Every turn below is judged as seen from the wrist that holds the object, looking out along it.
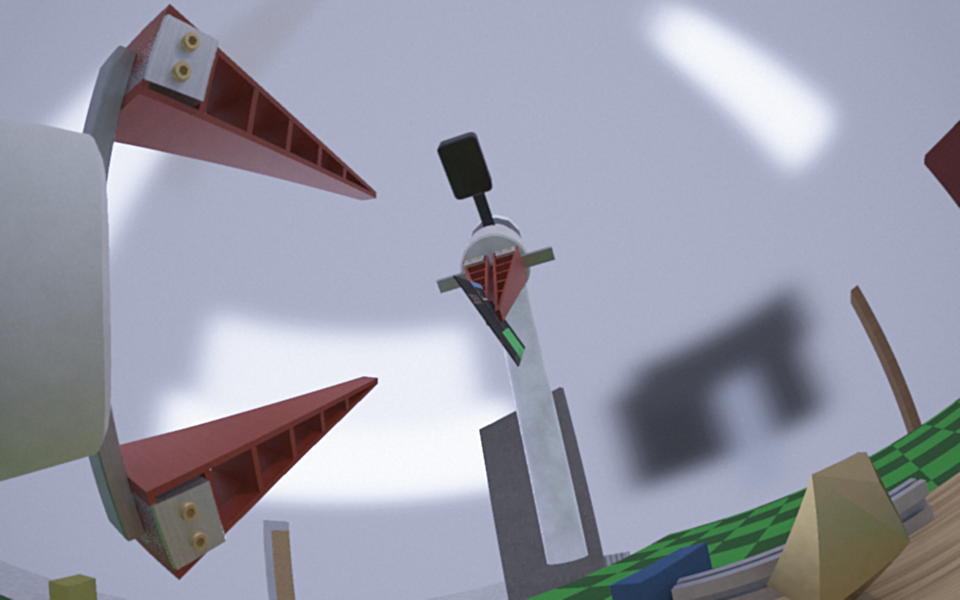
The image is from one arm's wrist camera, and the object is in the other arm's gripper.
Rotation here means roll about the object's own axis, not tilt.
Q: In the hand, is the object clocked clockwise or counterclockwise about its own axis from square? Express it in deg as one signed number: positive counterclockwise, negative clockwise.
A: -20.1
